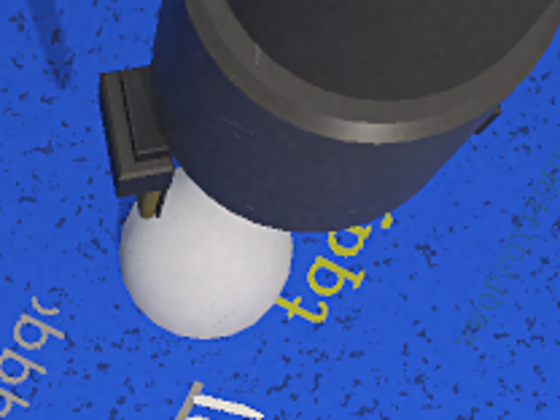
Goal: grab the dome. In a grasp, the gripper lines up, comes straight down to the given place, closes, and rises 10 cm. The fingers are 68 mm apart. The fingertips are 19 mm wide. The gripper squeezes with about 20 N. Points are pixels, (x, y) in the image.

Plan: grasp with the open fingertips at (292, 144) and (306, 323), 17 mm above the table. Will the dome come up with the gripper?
No.
